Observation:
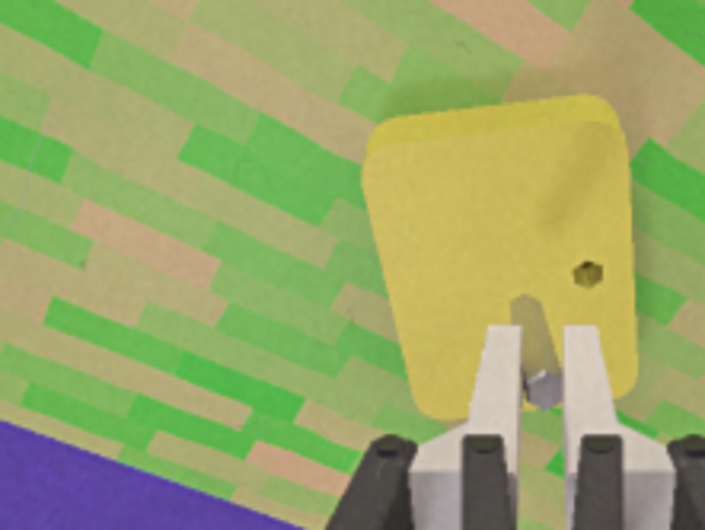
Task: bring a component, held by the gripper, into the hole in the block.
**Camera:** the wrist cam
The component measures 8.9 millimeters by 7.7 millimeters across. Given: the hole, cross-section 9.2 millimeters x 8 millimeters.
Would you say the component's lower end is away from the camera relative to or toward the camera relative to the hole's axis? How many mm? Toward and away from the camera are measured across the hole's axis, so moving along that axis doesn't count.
7.3 mm toward

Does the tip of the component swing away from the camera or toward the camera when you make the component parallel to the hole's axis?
Toward

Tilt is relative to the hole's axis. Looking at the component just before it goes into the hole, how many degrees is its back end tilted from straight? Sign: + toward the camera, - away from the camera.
+14°

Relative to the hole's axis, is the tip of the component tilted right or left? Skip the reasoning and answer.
Left

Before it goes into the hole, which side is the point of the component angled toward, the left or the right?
It's angled toward the left.
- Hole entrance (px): (588, 274)
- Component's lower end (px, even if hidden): (525, 309)
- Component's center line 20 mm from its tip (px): (532, 338)
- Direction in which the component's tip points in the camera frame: [-0.10, -0.40, 0.91]
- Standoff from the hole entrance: 22.7 mm
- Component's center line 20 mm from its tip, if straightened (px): (529, 358)
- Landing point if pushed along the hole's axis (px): (520, 261)
